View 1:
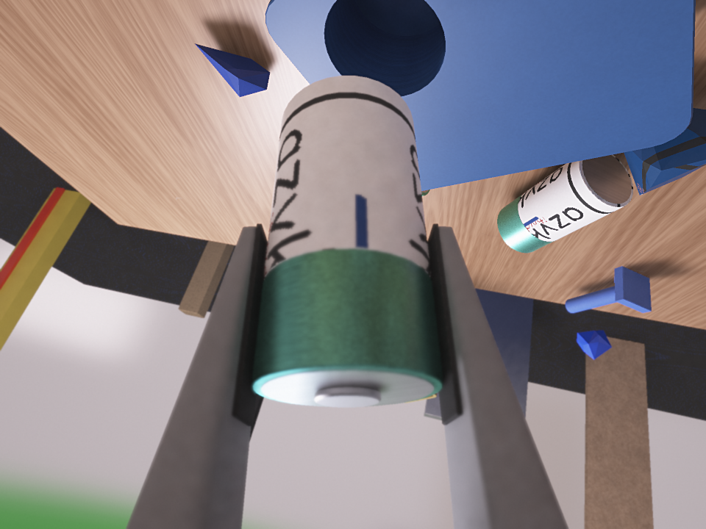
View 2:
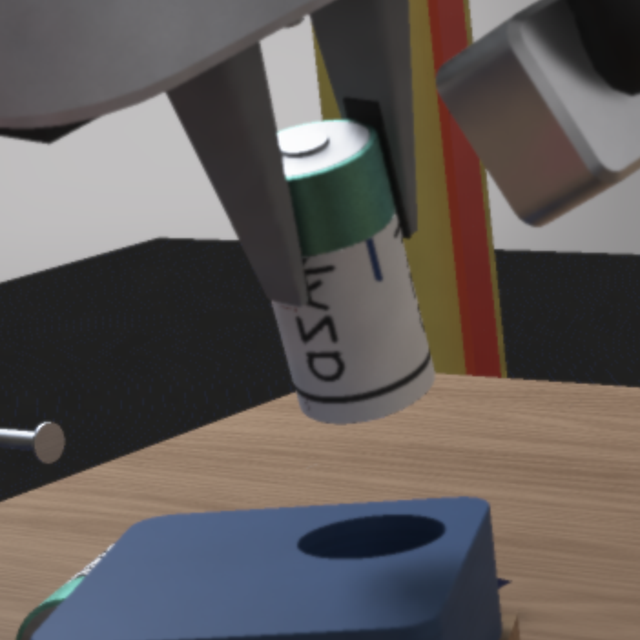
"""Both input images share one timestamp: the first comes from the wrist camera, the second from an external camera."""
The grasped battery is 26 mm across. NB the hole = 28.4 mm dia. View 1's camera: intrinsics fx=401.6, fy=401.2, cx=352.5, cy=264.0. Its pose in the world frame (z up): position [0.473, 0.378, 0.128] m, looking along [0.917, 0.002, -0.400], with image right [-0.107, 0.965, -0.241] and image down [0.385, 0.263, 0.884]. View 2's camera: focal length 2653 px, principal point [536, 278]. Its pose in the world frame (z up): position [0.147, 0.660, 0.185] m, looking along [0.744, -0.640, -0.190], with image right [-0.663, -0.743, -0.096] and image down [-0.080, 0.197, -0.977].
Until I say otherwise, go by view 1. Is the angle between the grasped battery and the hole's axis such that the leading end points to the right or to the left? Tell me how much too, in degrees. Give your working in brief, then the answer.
Leading end at [347, 132]
50 mm back along its center line: [347, 392]
If it were straight, that would be at [264, 386]
The difference has a component of 77.8 px to the right
At about 6.97 px/mm, that's 77.8 / 6.97 = 11.2 mm
Its rear end leans asin(11.2 / 50) = 13° that way, so its leading end points to the left
So: 13 deg left
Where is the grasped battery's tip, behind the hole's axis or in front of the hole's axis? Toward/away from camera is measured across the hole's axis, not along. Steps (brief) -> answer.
View 1: leading end at [347, 132], hole at [383, 47]
View 2: leading end at [367, 390], hole at [371, 536]
Let g be the gap along the axis, d the offset away from view 1's camera, and s the offset to the right in view 1
s ≈ -1.7 mm
In view 1 it looks 16.2 mm out along the axis: 0.62 g + 0.79 d + 0.01 s = 16.2
In view 2 it looks 27.1 mm out along the axis: 0.96 g + 0.24 d - 0.14 s = 27.1
Solving: g = 28.4 mm, d = -1.8 mm
So: In front
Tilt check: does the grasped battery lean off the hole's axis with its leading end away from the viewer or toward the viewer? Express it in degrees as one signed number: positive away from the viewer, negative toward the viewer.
8
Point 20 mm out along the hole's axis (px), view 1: [363, 110]
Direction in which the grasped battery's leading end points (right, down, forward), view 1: [-0.01, -0.87, 0.49]
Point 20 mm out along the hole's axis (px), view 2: [360, 434]
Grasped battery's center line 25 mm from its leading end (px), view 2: [337, 272]
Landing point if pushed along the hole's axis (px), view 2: [383, 535]
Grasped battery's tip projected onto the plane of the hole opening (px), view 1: [378, 38]
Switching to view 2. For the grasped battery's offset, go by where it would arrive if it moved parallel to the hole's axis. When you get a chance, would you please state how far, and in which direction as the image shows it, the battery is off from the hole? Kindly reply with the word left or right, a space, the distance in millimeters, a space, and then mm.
right 2.3 mm
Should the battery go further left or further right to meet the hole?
left
